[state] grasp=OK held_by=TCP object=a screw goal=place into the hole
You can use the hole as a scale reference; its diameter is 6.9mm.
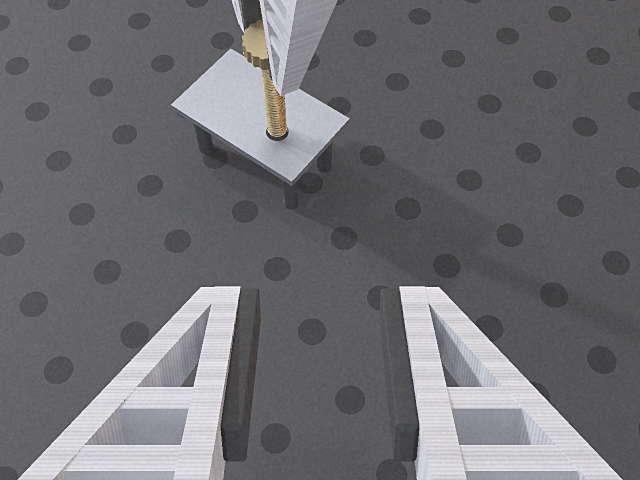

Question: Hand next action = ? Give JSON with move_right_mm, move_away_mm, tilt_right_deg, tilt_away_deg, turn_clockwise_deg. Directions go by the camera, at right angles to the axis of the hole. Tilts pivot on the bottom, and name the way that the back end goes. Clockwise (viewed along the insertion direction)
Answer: {"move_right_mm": 0.0, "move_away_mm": 0.1, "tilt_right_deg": 0, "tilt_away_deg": 0, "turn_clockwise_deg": 0}
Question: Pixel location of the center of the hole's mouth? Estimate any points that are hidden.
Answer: (277, 131)
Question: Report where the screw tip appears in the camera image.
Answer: (277, 129)
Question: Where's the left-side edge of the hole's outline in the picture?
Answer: (266, 132)
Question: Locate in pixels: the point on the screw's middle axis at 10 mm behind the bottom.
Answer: (275, 108)
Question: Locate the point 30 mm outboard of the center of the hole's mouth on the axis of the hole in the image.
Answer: (271, 64)
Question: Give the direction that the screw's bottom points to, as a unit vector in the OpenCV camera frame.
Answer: [0.00, 0.48, 0.88]
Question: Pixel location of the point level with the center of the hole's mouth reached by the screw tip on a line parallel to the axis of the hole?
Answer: (277, 131)
